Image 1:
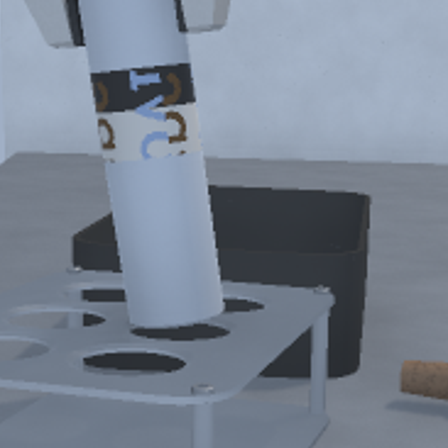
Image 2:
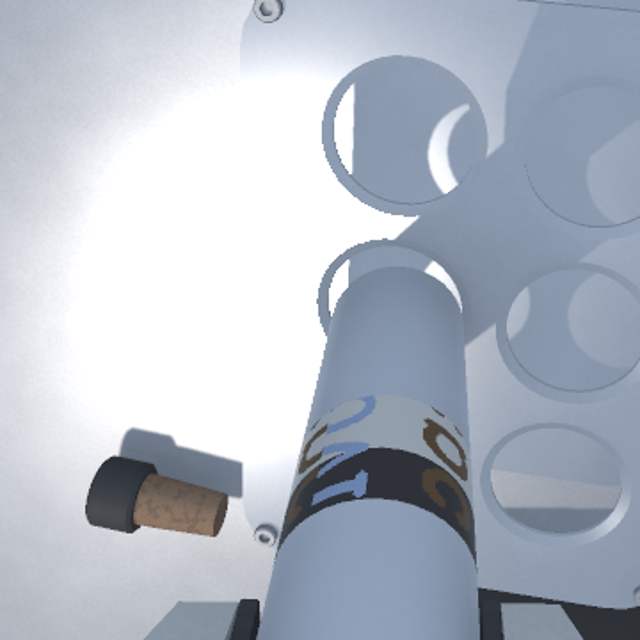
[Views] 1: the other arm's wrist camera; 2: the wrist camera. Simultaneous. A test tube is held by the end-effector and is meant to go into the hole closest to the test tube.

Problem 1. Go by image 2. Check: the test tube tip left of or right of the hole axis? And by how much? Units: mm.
1.7 mm right
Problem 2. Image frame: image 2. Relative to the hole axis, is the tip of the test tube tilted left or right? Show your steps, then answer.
Tip at (397, 323)
50 mm back along its center line: (382, 497)
If it were straight, that would be at (331, 498)
The difference has a component of 46.9 px right
At about 7.02 px/mm, that's 46.9 / 7.02 = 6.7 mm
Its back end leans asin(6.7 / 50) = 8° that way, so its tip points left
Answer: left
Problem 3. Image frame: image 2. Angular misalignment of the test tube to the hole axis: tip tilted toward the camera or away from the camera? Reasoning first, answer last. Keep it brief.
Tip at (397, 323)
50 mm back along its center line: (382, 497)
If it were straight, that would be at (331, 498)
The difference has a component of 16.7 px toward the camera
At about 5.61 px/mm, that's 16.7 / 5.61 = 3.0 mm
Its back end leans asin(3.0 / 50) = 3° that way, so its tip points away from the camera
Answer: away
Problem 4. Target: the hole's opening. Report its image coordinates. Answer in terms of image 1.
(180, 326)
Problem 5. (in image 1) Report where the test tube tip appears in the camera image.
(177, 318)
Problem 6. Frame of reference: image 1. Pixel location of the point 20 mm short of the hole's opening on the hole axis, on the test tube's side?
(180, 253)
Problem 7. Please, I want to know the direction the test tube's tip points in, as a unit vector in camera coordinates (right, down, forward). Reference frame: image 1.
[0.11, 0.95, 0.29]
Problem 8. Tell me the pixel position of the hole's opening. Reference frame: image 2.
(393, 310)
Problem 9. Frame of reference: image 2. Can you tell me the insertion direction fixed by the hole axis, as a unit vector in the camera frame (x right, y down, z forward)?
[0.13, -0.32, 0.94]
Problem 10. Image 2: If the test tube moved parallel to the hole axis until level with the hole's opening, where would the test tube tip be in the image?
(399, 319)
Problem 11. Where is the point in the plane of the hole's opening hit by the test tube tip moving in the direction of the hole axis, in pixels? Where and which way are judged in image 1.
(177, 324)
